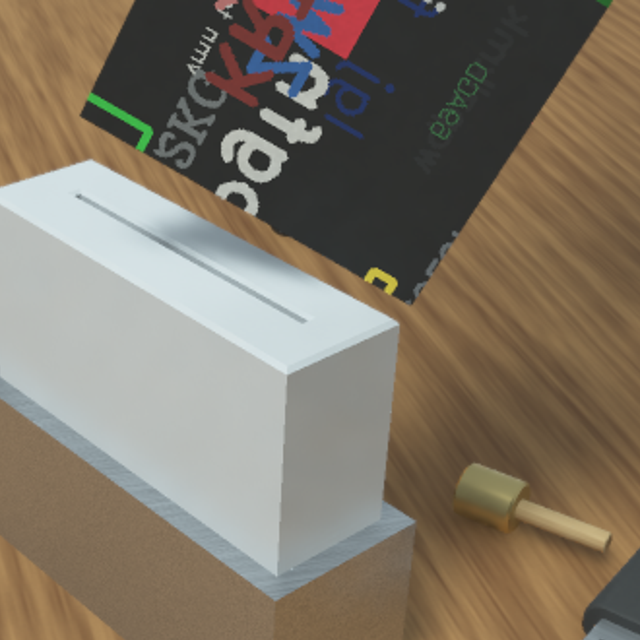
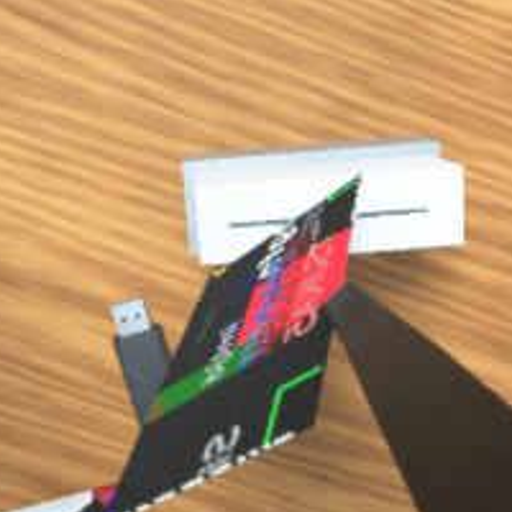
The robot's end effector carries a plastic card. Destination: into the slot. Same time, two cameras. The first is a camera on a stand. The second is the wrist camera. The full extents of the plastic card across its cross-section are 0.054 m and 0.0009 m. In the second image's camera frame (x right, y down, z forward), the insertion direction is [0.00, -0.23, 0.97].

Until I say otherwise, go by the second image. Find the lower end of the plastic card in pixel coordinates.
[279, 230]
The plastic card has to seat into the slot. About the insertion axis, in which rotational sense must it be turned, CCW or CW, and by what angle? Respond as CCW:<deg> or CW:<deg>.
CW:38
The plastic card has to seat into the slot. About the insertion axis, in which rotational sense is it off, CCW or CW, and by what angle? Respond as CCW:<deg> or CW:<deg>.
CCW:38
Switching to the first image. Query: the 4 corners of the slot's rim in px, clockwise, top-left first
[76, 194], [83, 192], [305, 315], [297, 318]
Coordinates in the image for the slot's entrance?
[182, 250]
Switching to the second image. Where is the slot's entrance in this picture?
[328, 218]
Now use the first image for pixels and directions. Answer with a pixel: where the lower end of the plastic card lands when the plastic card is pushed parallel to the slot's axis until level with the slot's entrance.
[245, 285]
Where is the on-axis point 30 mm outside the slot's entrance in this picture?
[183, 57]
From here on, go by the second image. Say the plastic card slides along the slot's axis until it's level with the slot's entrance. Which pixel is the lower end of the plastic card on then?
[275, 223]
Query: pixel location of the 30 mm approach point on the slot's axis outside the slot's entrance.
[348, 238]
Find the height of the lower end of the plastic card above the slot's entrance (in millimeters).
11.7 mm
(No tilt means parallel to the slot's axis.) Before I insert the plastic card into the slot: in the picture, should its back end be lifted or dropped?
Lifted
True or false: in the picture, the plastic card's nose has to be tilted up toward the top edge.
False
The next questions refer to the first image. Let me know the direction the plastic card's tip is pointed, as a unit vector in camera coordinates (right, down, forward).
[-0.46, 0.73, 0.50]
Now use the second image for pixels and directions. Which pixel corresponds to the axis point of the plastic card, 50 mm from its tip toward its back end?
[238, 352]
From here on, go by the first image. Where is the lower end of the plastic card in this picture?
[247, 212]
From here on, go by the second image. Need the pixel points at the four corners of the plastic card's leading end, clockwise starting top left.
[210, 276], [356, 175], [359, 177], [213, 278]
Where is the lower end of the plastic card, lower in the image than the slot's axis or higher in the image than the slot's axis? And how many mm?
lower, 1.2 mm
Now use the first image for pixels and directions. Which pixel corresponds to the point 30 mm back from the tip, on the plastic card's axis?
[353, 25]
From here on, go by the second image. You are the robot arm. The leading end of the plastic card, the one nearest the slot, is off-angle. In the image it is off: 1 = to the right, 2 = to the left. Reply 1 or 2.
1
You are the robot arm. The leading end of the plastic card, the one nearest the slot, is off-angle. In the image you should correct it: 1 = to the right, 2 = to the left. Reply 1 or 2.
2
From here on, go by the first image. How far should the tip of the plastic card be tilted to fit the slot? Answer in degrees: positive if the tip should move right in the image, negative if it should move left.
+26°
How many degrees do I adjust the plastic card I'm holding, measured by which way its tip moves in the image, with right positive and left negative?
26°
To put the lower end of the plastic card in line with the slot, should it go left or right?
left
